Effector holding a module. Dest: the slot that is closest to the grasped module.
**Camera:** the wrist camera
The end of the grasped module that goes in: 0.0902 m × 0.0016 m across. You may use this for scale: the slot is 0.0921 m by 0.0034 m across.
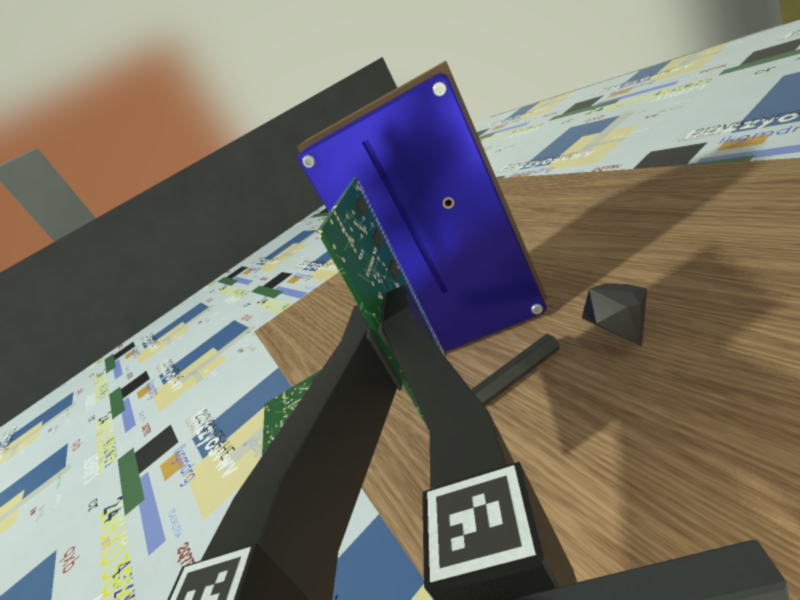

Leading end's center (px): (403, 274)
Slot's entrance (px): (408, 222)
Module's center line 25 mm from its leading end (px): (397, 302)
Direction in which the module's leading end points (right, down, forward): [0.09, -0.48, 0.87]
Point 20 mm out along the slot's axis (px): (406, 235)
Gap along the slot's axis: 54.3 mm
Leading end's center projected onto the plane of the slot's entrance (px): (408, 230)

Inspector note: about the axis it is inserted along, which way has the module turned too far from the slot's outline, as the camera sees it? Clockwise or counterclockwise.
clockwise

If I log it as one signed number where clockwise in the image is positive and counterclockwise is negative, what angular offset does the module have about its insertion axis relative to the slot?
3°

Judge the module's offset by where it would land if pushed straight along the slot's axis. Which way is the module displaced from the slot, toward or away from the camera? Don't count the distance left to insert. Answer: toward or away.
away

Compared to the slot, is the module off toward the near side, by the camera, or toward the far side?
Toward the far side, 4.5 mm.

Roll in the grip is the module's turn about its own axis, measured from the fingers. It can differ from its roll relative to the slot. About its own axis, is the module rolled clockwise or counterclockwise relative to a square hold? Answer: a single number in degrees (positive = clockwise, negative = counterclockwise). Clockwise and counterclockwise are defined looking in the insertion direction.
1

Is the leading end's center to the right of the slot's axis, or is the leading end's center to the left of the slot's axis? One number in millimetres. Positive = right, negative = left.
0.8

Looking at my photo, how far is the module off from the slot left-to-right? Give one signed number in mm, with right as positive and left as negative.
+0.8 mm

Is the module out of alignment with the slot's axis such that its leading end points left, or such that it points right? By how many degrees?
2° right
